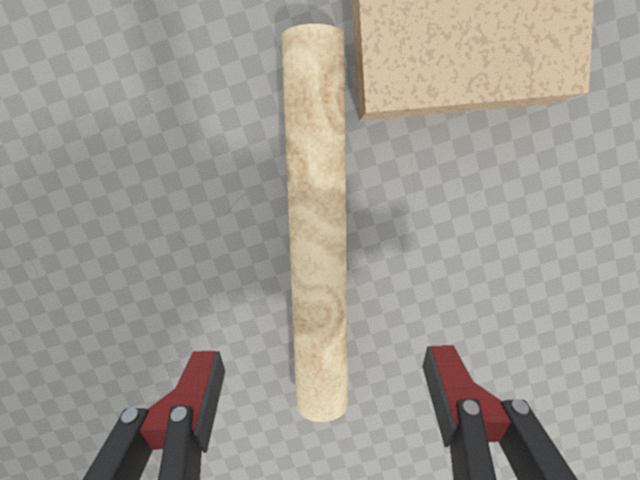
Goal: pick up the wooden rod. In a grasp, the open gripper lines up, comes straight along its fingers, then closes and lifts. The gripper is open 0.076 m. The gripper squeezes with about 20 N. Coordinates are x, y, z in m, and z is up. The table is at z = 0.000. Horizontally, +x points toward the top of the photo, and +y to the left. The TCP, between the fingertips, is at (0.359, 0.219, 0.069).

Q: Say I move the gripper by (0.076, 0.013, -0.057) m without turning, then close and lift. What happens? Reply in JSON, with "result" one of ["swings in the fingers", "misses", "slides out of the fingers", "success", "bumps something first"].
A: {"result": "success"}

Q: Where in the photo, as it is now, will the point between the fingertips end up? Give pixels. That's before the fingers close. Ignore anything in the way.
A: (296, 156)

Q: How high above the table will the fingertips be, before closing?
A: 0.012 m

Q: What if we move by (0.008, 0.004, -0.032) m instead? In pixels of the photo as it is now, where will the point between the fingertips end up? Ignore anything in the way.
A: (315, 306)

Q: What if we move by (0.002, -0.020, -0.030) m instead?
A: (365, 320)

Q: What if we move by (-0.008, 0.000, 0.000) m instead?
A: (323, 378)

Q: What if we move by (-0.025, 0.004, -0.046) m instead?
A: (314, 357)
